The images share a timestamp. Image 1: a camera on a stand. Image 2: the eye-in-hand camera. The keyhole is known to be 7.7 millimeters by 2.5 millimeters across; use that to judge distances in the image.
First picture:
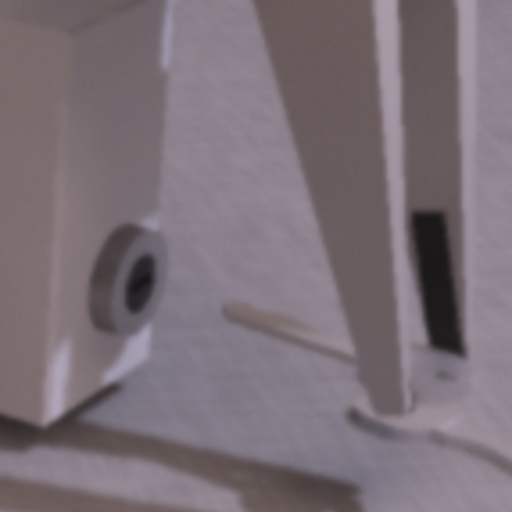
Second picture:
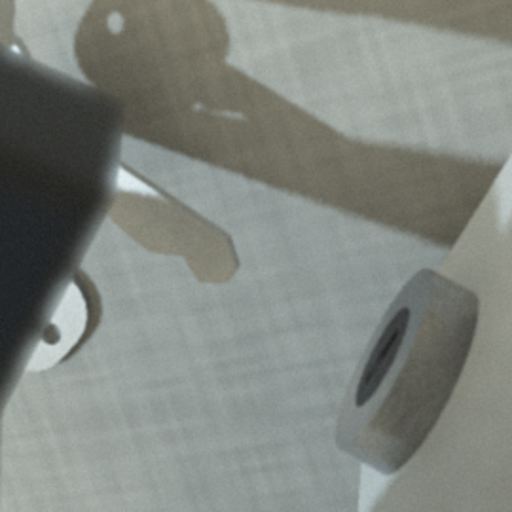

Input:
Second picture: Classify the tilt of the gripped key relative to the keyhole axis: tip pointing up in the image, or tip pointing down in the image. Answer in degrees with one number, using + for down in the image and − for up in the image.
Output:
5
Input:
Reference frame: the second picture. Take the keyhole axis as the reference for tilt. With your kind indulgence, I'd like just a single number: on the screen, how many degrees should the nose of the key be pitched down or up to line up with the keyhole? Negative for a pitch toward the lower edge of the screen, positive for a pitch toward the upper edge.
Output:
+5°
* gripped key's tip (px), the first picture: (225, 307)
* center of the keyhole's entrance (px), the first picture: (140, 283)
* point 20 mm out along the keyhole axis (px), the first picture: (226, 307)
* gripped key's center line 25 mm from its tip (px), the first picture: (332, 344)
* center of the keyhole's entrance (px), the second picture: (382, 356)
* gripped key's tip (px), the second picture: (234, 273)
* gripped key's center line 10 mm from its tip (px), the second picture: (166, 227)
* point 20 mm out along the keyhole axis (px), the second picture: (231, 273)
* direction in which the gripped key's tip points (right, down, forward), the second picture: [0.82, 0.54, -0.18]
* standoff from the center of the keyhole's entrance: 19.7 mm
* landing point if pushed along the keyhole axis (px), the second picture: (382, 355)
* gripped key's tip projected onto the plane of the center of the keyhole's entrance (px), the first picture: (140, 284)
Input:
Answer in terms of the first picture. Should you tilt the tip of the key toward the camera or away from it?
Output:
toward
